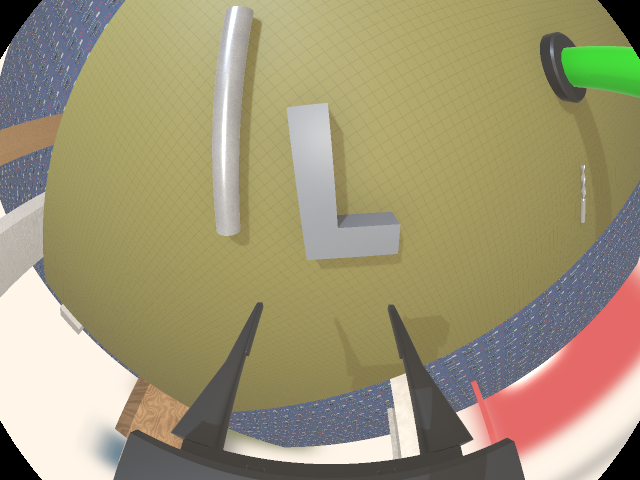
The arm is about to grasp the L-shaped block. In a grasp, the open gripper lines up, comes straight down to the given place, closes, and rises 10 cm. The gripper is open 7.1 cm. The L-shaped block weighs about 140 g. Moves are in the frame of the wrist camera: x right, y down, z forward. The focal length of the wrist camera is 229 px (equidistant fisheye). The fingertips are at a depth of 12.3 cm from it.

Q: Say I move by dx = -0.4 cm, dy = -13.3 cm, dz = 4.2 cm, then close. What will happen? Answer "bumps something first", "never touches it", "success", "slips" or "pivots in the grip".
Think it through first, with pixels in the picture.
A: Open fingertips: (275, 121) and (363, 121)
Their height above the table: 0.8 cm
Way in: clear.
The fingers overlap it by 2.0 cm from their tips.
Width at the pads: 2.9 cm
Once gripped, the pads press on it head-on.
Weight: about 140 g
Center of mass: (332, 199), 6.9 cm horizontally from the middle of where it's gripped
The pads can hold that.
Answer: success
